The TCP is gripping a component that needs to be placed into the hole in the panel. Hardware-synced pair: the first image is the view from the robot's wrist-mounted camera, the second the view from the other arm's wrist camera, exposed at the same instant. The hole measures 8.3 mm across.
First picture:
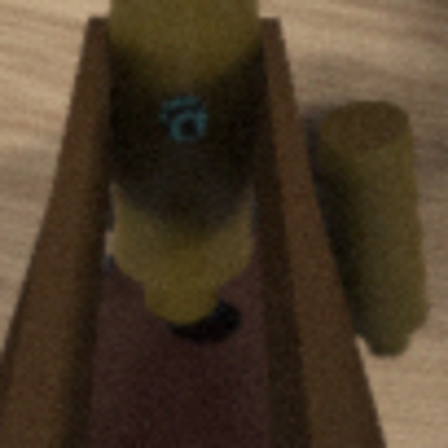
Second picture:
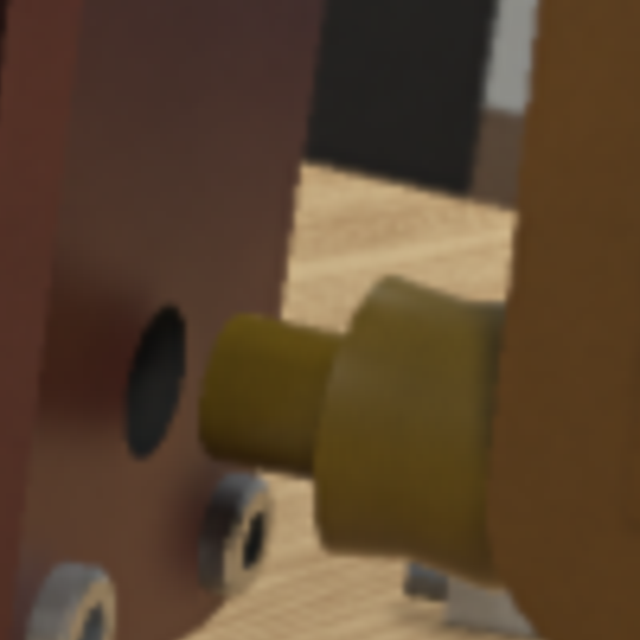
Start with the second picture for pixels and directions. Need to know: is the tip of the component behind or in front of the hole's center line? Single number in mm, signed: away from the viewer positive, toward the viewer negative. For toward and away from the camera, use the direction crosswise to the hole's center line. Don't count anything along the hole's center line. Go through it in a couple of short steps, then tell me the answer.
The second picture: tip at (226, 386), hole at (155, 382)
The first picture: tip at (181, 299), hole at (203, 319)
Let g be the gap along the axis, d the offset away from the second picture's camera, and s the offset downward in the second picture
s ≈ -0.6 mm
In the second picture it looks 3.7 mm out along the axis: 0.94 g + 0.35 d = 3.7
In the first picture it looks -2.5 mm across the axis (right is positive): -0.98 d + 0.22 s = -2.5
Solving: g = 3.0 mm, d = 2.4 mm
Final answer: +2.4
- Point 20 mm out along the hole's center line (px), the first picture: (207, 175)
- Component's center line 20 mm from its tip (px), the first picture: (183, 151)
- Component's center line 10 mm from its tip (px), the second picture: (405, 424)
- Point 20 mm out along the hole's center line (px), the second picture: (522, 460)
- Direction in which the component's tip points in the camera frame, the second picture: [-0.91, -0.22, 0.36]
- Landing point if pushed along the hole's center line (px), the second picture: (173, 375)
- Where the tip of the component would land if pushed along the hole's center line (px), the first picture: (181, 319)
